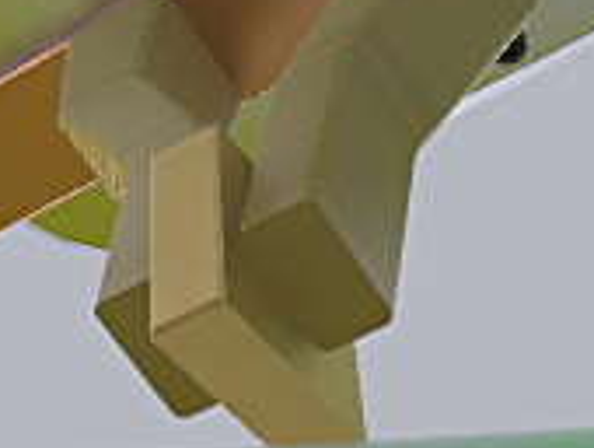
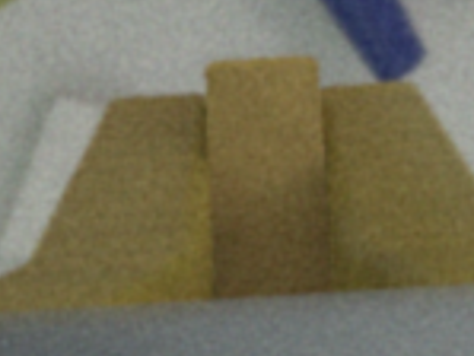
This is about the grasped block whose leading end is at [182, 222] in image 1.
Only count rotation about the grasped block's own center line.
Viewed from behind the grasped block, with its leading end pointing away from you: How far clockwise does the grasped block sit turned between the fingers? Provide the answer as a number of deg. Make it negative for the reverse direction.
0
